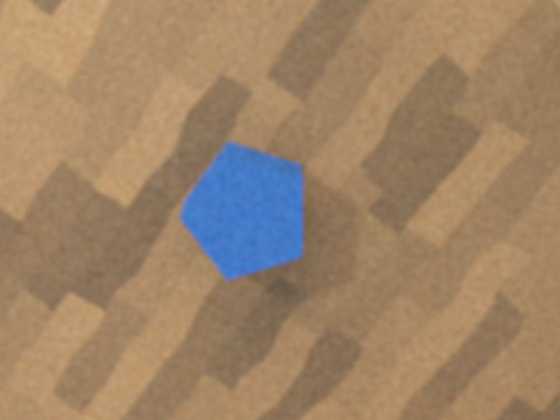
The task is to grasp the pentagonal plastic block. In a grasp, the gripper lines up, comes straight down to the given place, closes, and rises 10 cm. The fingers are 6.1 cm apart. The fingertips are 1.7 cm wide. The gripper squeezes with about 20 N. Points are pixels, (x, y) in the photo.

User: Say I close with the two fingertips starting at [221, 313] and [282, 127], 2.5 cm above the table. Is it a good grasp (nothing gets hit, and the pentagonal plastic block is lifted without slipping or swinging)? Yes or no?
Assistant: No
